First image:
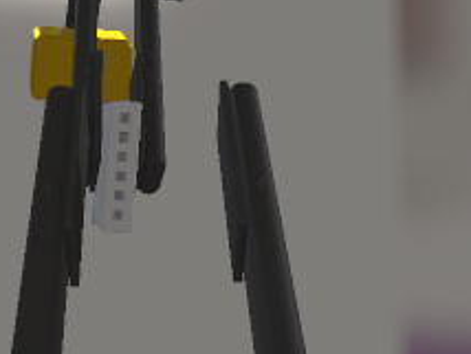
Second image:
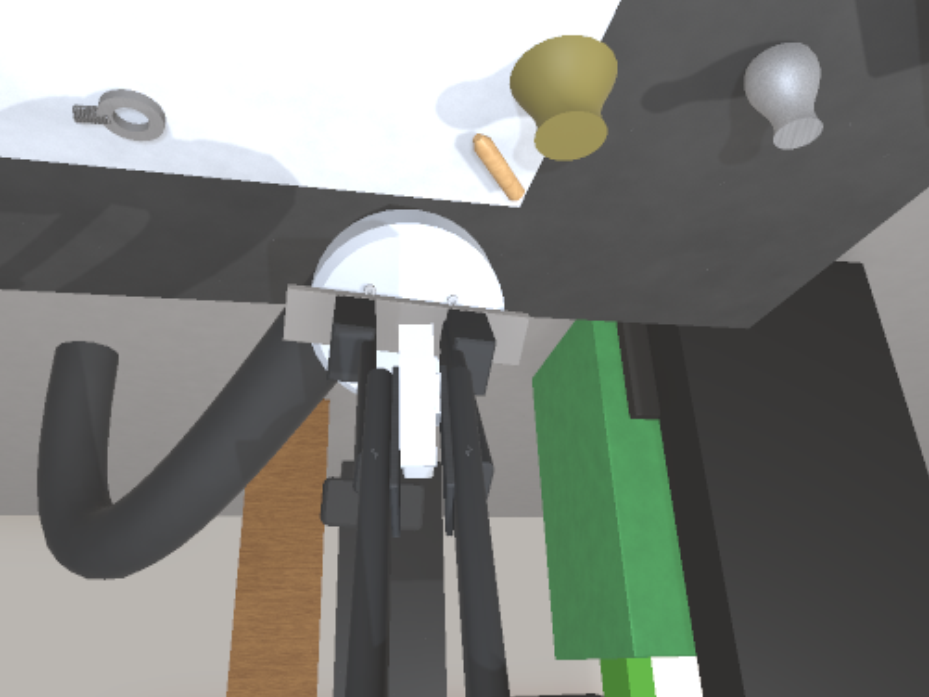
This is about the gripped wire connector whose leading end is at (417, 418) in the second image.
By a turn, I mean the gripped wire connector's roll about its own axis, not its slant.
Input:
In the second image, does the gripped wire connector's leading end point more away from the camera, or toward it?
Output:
Away
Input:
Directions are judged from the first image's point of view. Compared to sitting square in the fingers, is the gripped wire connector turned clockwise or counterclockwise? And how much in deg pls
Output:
0°
